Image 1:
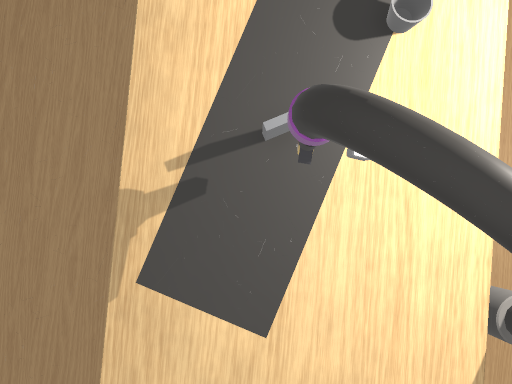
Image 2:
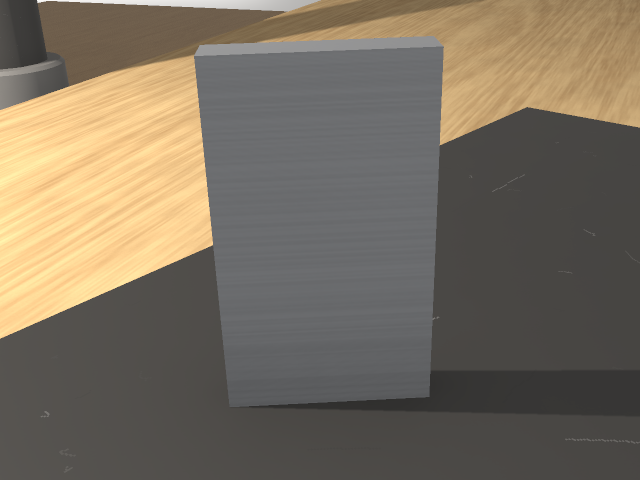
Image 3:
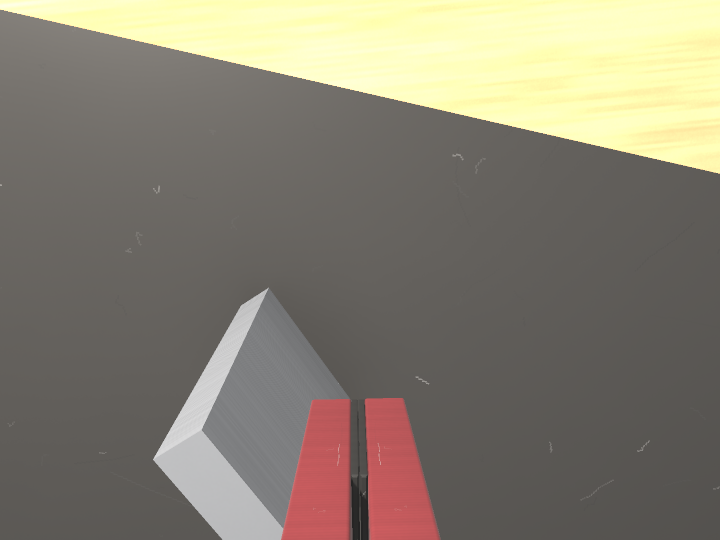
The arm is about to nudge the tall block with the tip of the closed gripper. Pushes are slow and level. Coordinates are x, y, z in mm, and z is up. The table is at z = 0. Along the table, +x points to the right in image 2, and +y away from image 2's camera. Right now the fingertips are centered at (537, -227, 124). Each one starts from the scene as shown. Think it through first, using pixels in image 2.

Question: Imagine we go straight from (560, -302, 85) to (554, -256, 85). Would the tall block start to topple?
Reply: Center of mass: (323, 235)
Path: (340, 191) to (316, 134)
The push is 85 mm up, and the edge of the base is 7 mm past the center of mass.
Tipping takes table friction over about 0.1, and most tables have more.
Answer: Yes

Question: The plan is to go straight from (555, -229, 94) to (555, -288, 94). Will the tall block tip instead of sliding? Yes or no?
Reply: Center of mass: (323, 235)
Path: (321, 83) to (320, 140)
The push is 94 mm up, and the edge of the base is 7 mm past the center of mass.
Tipping takes table friction over about 0.1, and most tables have more.
Answer: Yes
